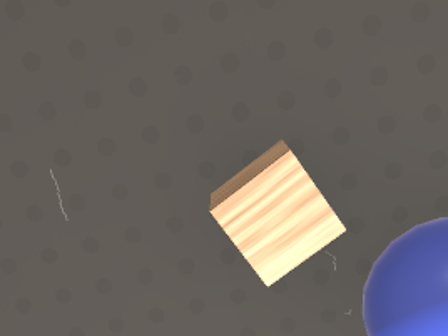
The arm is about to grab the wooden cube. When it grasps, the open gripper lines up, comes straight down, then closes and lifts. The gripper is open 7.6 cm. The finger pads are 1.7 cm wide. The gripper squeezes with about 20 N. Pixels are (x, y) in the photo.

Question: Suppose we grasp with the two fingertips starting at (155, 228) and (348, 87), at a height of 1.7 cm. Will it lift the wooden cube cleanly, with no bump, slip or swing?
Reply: Yes
